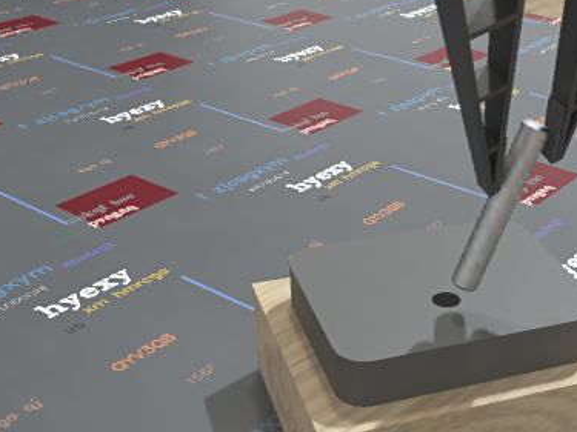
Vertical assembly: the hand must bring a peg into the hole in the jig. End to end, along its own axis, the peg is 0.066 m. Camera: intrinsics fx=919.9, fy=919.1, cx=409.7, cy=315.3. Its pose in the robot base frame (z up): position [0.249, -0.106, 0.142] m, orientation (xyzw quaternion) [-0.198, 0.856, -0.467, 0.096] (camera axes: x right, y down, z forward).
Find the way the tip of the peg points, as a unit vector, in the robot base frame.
[0.25, 0.32, -0.92]

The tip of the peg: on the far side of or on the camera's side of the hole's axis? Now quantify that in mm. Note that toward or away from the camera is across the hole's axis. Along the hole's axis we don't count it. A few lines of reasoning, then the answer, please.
Tip at (462,286), hole at (446,299)
Gap along the axis ≈ 11.1 mm
Pushed straight in, it lands at (461,311)
Its miss has a component of 10.5 px towards the camera
Scale that way ≈ 1.38 px/mm
Offset = 10.5 / 1.38 = 7.6 mm
Answer: Camera's side, 7.6 mm

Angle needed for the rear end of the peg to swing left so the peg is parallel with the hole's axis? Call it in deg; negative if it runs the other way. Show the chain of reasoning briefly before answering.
Tip at (462,286)
50 mm back along its center line: (518,164)
If it were straight, that would be at (470,163)
The difference has a component of 49.3 px right
At about 2.85 px/mm, that's 49.3 / 2.85 = 17.3 mm
Its rear end leans asin(17.3 / 50) = 20° that way, so its tip points left
Answer: 20

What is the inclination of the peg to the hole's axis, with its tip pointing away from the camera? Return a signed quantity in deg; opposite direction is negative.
-13

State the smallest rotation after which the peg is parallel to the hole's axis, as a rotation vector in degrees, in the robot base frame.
[-19, 15, 0]
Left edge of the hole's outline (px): (431,299)
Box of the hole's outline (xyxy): [431, 292, 460, 307]
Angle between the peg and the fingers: 45 degrees
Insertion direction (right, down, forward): [-0.02, 0.84, 0.55]
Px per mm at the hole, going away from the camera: 1.4
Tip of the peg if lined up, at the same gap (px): (447,275)
